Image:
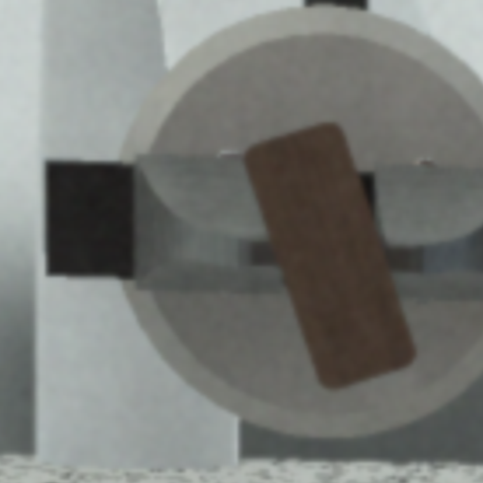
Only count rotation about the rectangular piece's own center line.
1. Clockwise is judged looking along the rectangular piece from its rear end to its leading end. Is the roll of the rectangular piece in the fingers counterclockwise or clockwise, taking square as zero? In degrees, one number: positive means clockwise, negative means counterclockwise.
19
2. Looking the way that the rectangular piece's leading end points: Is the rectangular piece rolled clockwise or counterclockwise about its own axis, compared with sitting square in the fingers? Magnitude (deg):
19° clockwise
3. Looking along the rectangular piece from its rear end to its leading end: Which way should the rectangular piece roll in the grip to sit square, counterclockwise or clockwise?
Counterclockwise
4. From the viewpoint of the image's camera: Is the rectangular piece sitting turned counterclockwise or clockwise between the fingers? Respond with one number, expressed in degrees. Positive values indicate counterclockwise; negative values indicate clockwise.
19
